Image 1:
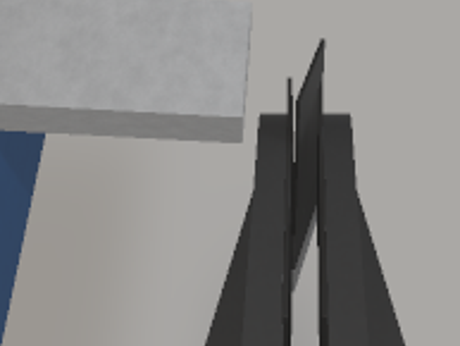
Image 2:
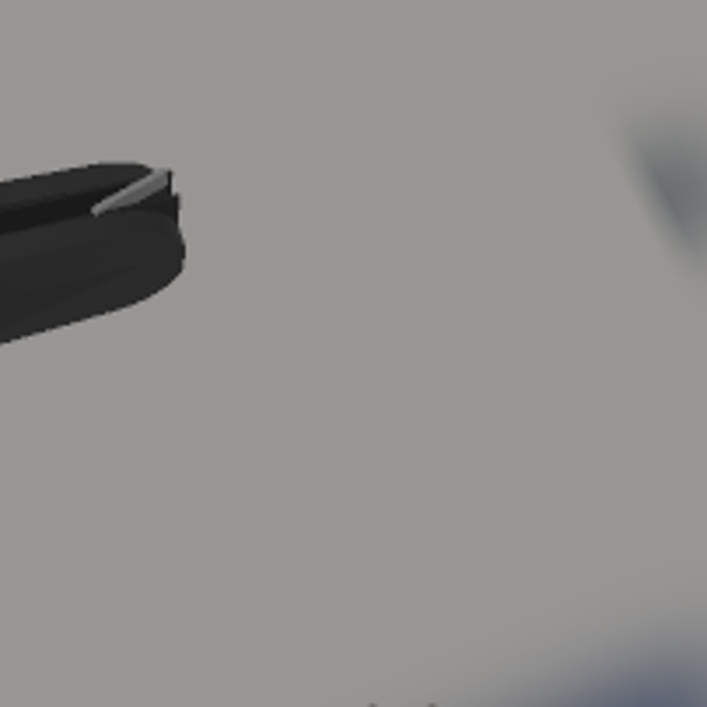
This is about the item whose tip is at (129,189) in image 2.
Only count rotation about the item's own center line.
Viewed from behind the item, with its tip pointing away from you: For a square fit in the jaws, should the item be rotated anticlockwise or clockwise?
anticlockwise

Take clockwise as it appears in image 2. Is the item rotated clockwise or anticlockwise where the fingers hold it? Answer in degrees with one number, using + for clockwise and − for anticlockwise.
-16.7
